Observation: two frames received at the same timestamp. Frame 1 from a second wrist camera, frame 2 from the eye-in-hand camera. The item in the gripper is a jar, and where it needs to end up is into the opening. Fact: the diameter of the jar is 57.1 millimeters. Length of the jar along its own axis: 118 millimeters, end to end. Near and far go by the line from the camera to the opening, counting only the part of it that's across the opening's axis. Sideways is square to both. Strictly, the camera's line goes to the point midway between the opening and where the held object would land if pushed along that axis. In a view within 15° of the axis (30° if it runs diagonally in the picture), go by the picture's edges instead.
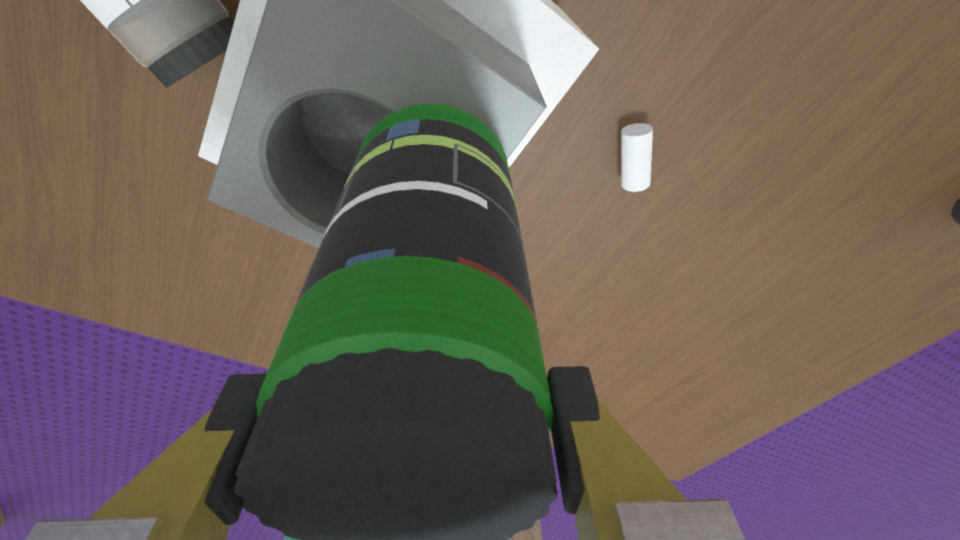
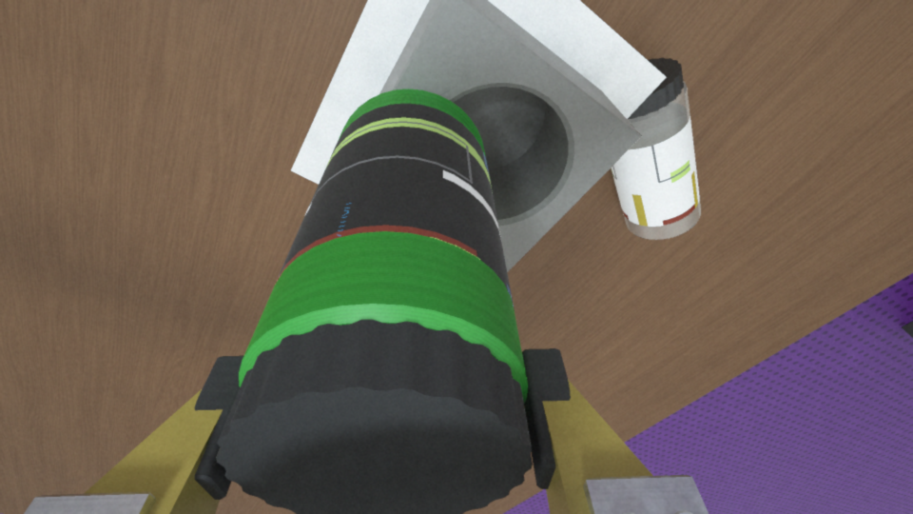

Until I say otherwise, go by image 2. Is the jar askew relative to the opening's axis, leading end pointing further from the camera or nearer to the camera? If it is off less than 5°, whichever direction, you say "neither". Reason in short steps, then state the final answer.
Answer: If it were straight, the jar would be seen about 28° from end-on
It's seen about 28° from end-on
Its rear end leans 28 - 28 = 0°
So: neither

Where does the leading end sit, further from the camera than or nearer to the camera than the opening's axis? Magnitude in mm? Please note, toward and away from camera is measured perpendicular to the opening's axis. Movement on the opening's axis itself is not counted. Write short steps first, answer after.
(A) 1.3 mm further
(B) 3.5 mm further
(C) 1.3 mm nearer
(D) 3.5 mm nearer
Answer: Image 2: leading end at x=412, y=160, opening at x=495, y=163
Image 1: leading end at x=434, y=177, opening at x=346, y=174
Let g be the gap along the axis, d the offset away from image 2's camera, and s the offset to the right in image 2
s ≈ -33.1 mm
In image 2 it looks -8.9 mm out along the axis: 0.48 g + 0.86 d + 0.18 s = -8.9
In image 1 it looks -13.0 mm out along the axis: 0.52 g - 0.71 d + 0.47 s = -13.0
Solving: g = 0.1 mm, d = -3.5 mm
So: D

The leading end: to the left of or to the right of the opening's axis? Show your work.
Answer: Leading end at x=412, y=160, opening at x=495, y=163
Gap along the axis ≈ 0.2 mm
Pushed straight in, it lands at x=412, y=160
Its miss has a component of 82.8 px to the left
Scale that way ≈ 2.5 px/mm
Offset = 82.8 / 2.5 = 33.1 mm
So: left
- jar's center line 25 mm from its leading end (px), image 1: x=431, y=212
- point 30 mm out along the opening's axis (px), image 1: x=327, y=218
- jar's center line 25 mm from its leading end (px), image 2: x=409, y=194
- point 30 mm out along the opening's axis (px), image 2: x=505, y=204
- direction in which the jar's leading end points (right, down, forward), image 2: [-0.03, -0.64, 0.76]
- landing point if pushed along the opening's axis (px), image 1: x=434, y=177
